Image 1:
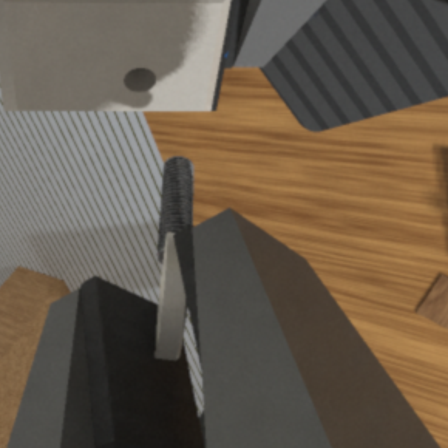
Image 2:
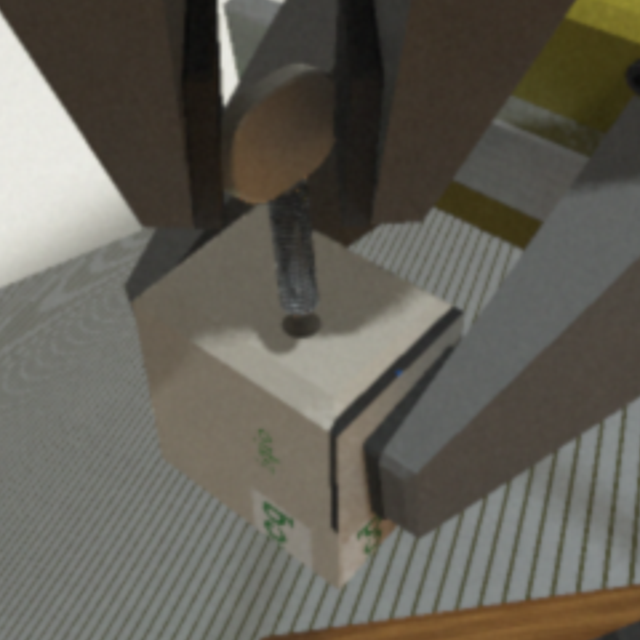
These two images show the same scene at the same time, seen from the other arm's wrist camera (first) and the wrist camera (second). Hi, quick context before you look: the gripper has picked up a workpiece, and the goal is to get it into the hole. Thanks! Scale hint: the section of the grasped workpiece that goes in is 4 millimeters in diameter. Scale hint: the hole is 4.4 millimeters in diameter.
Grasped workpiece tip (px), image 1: (178, 165)
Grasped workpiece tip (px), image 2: (299, 304)
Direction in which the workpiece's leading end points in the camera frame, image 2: [0.12, 0.80, 0.59]

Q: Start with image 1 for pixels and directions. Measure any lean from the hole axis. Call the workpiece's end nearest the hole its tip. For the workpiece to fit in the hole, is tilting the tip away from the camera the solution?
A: No

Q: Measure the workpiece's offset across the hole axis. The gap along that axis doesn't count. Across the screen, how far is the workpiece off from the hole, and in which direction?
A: 3.9 mm to the right
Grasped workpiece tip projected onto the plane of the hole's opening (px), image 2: (302, 373)
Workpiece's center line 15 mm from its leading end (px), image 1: (174, 262)
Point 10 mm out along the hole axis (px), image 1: (144, 133)

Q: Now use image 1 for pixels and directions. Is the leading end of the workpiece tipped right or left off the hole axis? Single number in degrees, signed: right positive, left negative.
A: 7

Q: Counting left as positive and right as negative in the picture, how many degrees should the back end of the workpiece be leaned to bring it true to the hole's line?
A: -7°
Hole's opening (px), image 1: (140, 80)
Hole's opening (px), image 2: (301, 324)
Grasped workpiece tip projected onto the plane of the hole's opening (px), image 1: (171, 109)

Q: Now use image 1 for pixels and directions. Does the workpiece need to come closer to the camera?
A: Yes.

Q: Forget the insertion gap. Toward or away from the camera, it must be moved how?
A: Toward the camera
